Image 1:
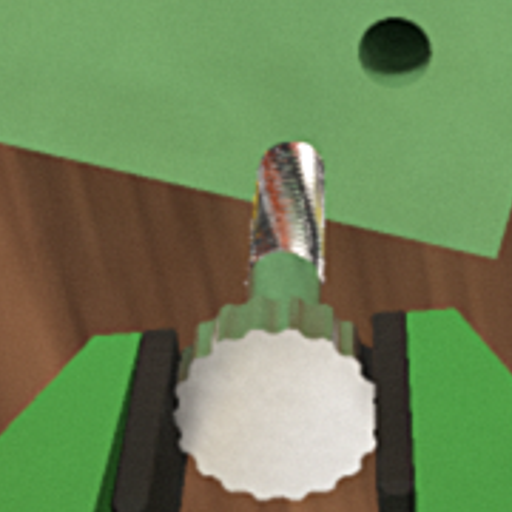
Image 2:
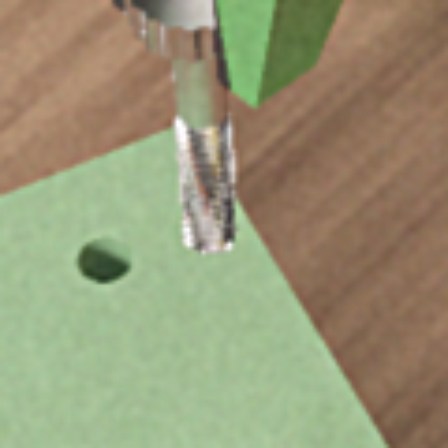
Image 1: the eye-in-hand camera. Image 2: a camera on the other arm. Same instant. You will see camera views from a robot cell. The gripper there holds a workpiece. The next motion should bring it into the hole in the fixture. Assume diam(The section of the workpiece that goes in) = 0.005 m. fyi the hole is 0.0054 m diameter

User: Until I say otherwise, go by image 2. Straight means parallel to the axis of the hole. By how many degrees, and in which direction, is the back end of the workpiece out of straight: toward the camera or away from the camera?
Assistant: 6°, away from the camera
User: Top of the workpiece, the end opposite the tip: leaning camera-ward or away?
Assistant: Away
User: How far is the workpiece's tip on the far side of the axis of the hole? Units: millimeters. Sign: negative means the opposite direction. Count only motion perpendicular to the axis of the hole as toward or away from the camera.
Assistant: -2.0
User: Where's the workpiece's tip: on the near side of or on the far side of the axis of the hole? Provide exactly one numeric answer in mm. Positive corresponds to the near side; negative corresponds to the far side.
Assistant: 2.0
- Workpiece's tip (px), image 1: (291, 169)
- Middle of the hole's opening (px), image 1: (394, 52)
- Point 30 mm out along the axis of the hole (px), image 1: (366, 225)
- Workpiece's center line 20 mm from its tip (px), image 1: (283, 310)
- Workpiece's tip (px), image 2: (210, 236)
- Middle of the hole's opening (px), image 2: (104, 260)
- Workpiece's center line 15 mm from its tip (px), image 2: (203, 122)
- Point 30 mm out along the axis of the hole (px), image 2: (81, 53)
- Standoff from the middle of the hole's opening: 4.8 mm
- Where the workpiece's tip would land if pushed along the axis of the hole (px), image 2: (212, 267)
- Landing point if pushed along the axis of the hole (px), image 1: (298, 144)
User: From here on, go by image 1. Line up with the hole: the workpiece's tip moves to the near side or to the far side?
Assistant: Near side
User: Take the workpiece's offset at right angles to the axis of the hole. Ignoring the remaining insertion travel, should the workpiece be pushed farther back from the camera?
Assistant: No.
